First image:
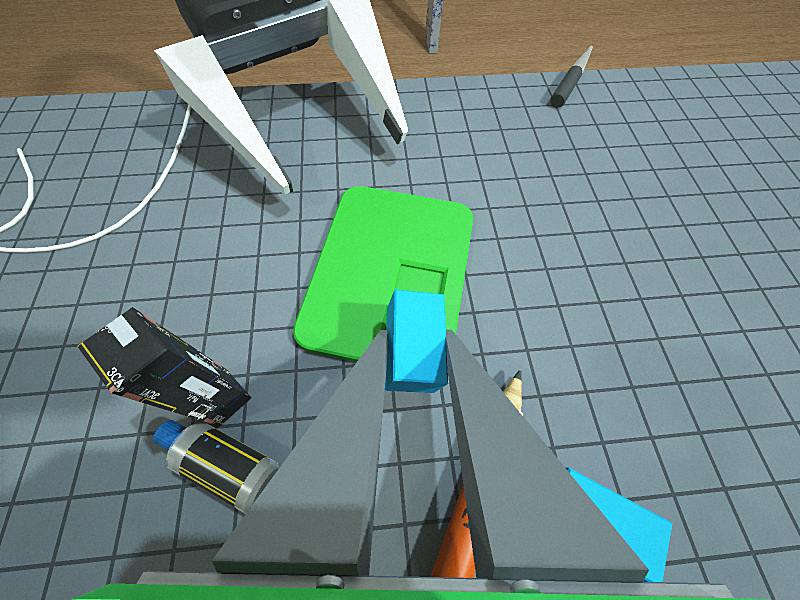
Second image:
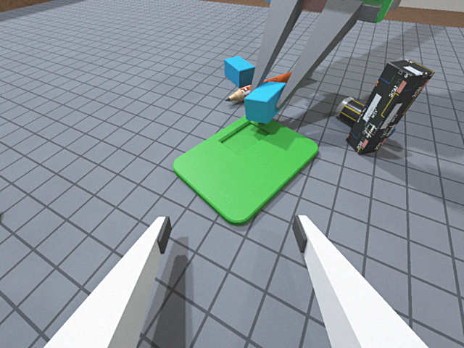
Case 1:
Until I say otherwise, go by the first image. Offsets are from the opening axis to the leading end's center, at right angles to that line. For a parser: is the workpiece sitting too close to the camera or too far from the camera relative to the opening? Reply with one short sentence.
It is too close to the camera.
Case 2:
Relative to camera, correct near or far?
Far
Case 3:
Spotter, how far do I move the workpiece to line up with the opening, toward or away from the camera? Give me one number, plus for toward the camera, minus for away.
-34.0 mm
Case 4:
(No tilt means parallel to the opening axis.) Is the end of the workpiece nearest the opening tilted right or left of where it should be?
left
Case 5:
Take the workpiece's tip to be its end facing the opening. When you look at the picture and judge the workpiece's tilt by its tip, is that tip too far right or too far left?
The tip is too far left.
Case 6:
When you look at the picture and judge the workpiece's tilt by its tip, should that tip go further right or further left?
The tip should go further right.
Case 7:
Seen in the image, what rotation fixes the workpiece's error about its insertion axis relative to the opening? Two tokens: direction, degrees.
clockwise 11.3
